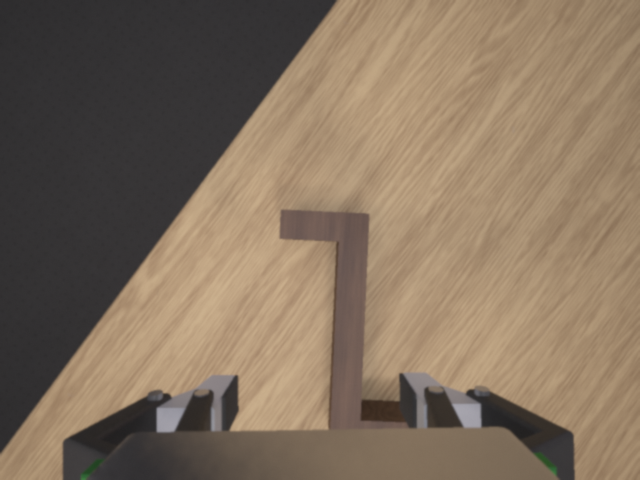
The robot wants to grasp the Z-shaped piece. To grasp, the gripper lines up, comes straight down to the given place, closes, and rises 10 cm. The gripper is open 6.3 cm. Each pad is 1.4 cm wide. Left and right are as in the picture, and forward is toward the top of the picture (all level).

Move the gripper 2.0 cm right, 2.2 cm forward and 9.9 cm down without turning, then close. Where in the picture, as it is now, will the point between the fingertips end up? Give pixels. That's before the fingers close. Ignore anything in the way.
[347, 296]

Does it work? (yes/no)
yes
